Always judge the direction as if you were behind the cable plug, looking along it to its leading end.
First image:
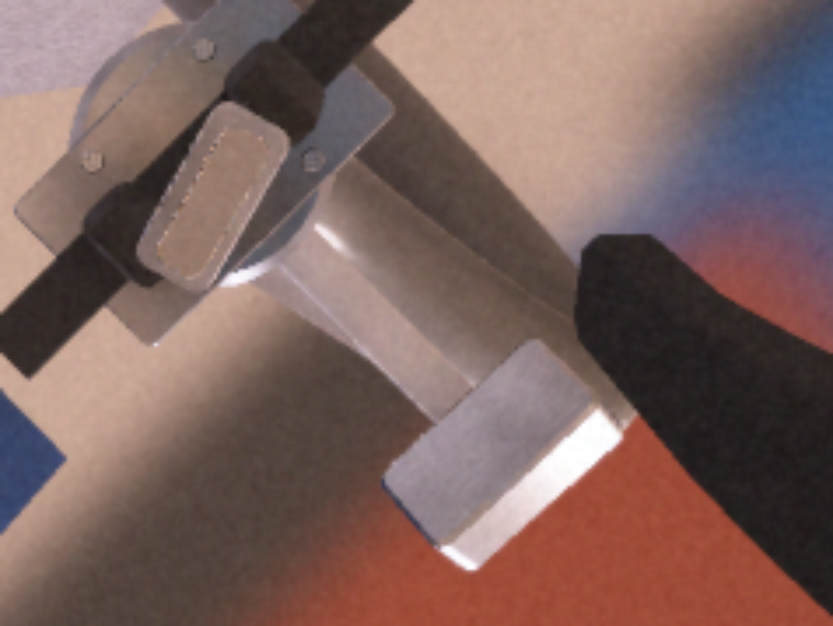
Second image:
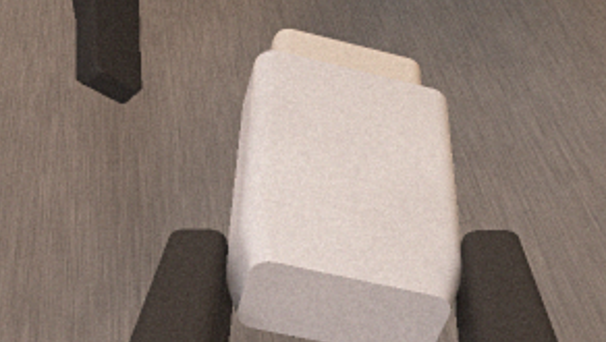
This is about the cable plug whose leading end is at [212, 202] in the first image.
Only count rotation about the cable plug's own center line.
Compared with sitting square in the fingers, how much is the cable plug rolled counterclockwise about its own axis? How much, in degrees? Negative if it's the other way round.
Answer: -16
